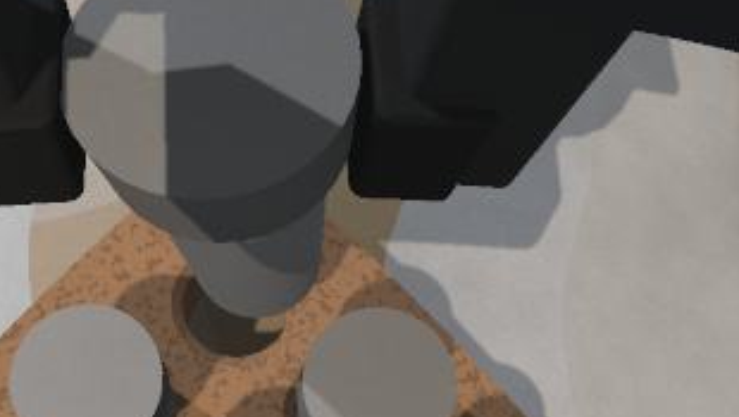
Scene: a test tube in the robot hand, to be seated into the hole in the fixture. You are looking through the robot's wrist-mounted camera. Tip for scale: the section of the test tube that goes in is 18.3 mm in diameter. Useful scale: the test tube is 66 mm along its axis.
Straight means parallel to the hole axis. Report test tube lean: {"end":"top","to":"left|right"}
{"end":"top","to":"left"}

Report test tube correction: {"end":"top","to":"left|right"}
{"end":"top","to":"right"}

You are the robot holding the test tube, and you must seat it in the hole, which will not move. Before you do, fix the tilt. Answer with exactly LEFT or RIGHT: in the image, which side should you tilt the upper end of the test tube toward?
RIGHT

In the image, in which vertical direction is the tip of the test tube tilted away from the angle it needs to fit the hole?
Up

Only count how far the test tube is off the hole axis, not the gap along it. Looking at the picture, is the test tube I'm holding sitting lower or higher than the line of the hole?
lower

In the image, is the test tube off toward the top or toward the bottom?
Bottom

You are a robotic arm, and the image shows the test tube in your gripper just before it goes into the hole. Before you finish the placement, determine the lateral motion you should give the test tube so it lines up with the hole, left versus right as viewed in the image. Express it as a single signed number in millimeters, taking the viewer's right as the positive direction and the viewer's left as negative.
-3.3 mm

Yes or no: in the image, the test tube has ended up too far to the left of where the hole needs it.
No

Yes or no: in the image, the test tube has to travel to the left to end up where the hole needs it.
Yes
